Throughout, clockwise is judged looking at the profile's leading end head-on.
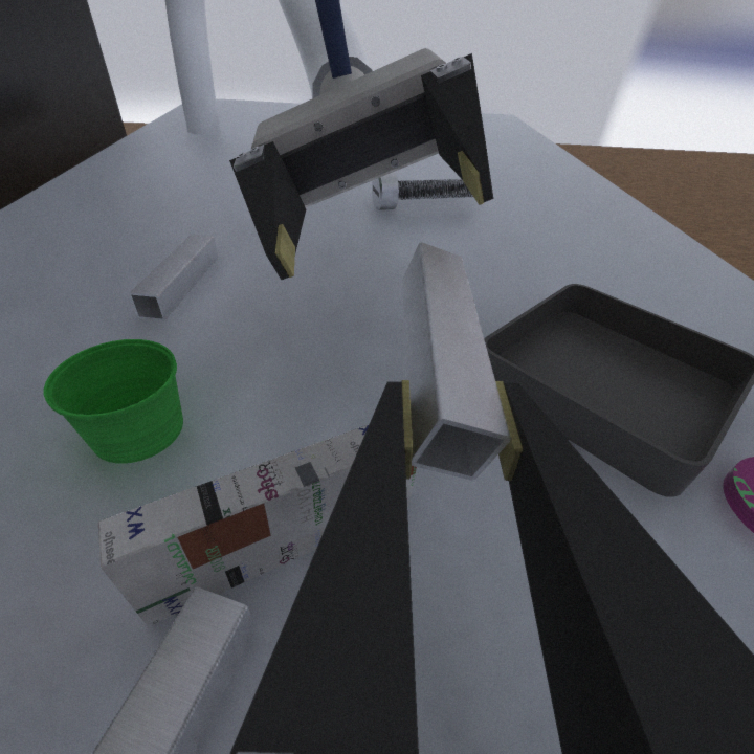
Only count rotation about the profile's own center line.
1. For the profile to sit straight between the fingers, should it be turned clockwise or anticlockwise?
clockwise
